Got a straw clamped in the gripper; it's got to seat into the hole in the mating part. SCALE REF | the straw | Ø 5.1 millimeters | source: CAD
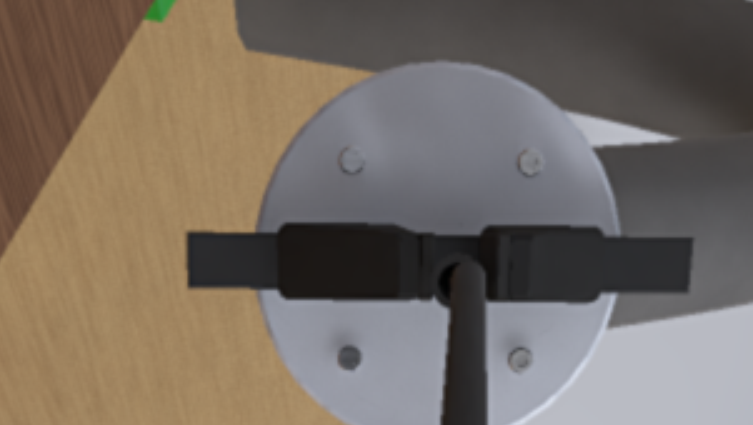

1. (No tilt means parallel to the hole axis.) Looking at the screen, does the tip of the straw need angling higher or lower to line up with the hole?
Lower
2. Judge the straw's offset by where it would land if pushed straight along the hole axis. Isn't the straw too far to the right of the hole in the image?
Yes
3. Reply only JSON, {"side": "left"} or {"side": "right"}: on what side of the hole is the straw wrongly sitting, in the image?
{"side": "right"}
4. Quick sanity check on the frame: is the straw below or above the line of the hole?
Above
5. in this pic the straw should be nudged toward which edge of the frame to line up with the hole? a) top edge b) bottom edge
b
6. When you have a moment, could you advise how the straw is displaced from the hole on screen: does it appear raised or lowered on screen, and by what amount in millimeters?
Raised, 0.6 mm
